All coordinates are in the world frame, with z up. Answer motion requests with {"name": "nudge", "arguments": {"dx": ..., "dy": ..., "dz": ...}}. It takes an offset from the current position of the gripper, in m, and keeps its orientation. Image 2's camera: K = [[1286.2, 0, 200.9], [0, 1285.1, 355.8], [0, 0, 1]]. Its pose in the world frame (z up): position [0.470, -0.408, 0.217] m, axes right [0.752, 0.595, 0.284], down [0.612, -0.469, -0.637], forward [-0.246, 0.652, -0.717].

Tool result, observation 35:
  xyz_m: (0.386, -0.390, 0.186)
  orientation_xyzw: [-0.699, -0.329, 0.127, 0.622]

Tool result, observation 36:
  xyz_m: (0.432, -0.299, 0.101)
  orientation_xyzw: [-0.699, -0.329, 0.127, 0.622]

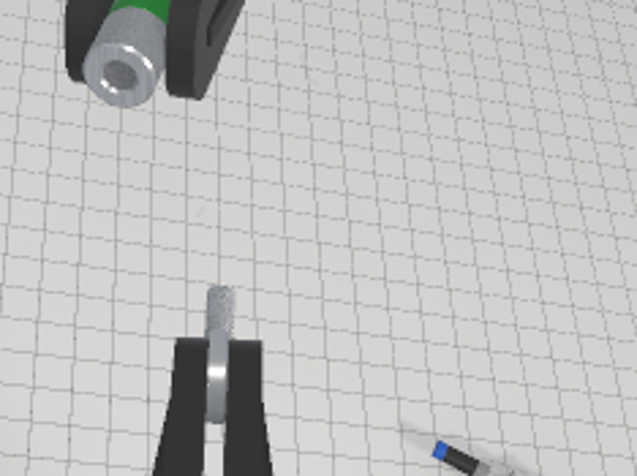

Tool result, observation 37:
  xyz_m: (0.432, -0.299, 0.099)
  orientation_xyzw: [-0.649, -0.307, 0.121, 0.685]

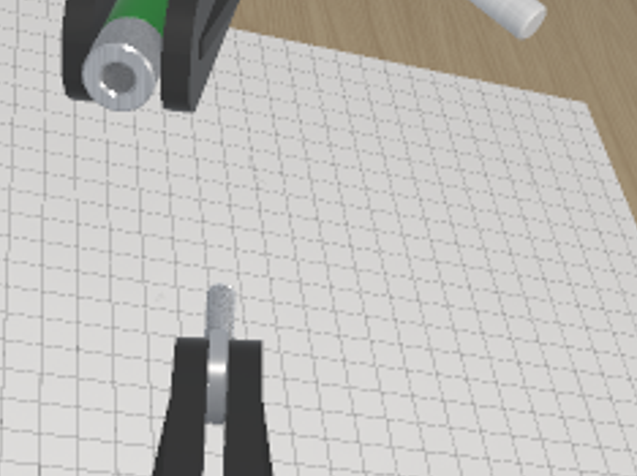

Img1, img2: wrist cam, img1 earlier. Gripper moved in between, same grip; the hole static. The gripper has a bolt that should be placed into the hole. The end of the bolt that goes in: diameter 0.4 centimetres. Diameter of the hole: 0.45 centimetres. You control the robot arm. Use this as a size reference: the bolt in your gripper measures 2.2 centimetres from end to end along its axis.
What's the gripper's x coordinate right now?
0.432 m

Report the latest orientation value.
[-0.649, -0.307, 0.121, 0.685]

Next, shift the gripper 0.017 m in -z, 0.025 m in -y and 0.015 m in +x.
{"name": "nudge", "arguments": {"dx": 0.015, "dy": -0.025, "dz": -0.017}}
